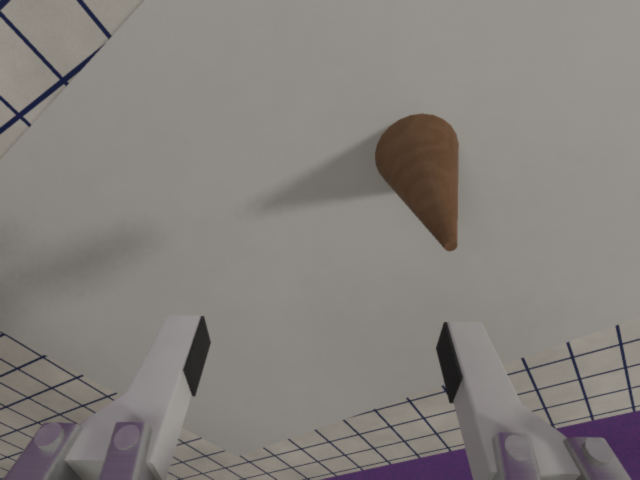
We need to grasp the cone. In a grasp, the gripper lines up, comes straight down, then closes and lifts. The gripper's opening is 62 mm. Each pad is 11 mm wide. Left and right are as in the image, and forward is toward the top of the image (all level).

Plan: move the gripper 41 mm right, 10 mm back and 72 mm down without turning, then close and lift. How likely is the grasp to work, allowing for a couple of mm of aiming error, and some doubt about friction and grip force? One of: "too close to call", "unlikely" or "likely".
too close to call

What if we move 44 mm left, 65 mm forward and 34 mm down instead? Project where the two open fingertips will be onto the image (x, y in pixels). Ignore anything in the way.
(6, 33) and (269, 37)

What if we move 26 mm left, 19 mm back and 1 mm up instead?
(131, 372) and (340, 377)

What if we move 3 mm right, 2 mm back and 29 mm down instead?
(239, 263) and (428, 267)

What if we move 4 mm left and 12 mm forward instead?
(184, 297) and (433, 303)

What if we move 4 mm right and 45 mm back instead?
(242, 415) and (426, 420)

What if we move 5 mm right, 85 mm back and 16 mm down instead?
(263, 426) and (406, 430)

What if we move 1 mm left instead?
(205, 329) and (437, 335)
